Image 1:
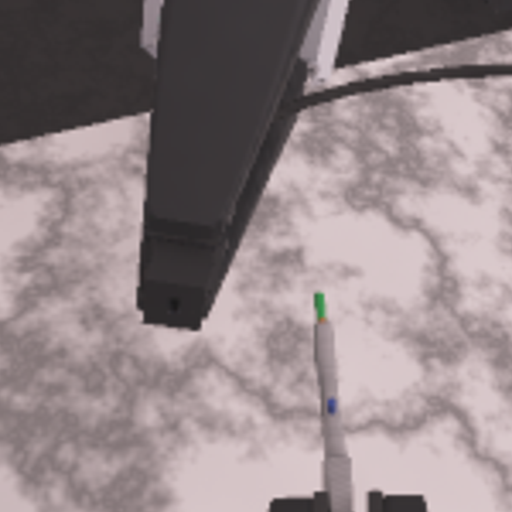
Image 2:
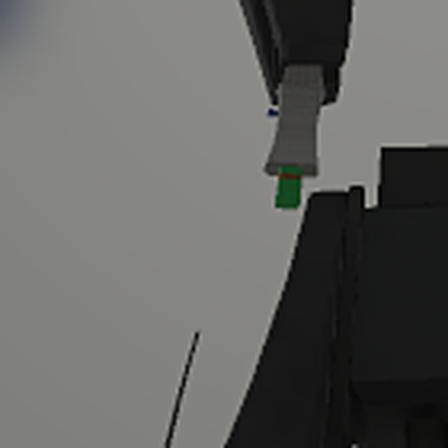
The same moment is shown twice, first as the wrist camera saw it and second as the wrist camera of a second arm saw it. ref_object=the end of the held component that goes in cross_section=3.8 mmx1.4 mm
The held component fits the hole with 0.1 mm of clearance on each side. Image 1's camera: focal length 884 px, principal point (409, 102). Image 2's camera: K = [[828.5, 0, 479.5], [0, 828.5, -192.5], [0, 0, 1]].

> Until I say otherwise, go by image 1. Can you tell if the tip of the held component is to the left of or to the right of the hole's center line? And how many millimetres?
Right, 21.6 mm
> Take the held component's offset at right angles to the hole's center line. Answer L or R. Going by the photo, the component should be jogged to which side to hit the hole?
L
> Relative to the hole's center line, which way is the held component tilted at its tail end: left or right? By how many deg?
Right, 8.6 degrees
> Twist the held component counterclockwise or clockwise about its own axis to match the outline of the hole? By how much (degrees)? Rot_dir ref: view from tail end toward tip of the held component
Can't tell exactly from this view: somewhere between 39.0 degrees clockwise and 5.0 degrees clockwise. A closer look or another angle would help.
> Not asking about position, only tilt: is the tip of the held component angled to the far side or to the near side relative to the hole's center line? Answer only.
Far side
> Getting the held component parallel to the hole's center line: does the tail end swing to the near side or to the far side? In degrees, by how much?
Far side, 3.4 degrees
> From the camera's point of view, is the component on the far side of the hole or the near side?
The near side
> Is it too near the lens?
Yes
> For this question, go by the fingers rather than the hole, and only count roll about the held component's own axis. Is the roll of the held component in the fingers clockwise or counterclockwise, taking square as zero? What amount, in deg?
Can't tell exactly from this view: probably between 14.0 degrees clockwise and 20.0 degrees counterclockwise. A closer look or another angle would help.
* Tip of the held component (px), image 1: (319, 300)
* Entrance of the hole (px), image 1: (173, 306)
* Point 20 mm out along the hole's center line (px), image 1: (146, 417)
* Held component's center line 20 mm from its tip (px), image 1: (332, 425)
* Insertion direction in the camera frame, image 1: [0.00, -0.65, 0.76]
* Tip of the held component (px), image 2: (287, 205)
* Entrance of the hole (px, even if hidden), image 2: (427, 171)
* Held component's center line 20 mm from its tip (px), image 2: (298, 115)
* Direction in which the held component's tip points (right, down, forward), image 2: [0.12, 0.35, -0.93]
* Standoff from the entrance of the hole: 10.8 mm
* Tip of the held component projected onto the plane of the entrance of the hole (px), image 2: (275, 273)
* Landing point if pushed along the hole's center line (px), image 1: (324, 242)
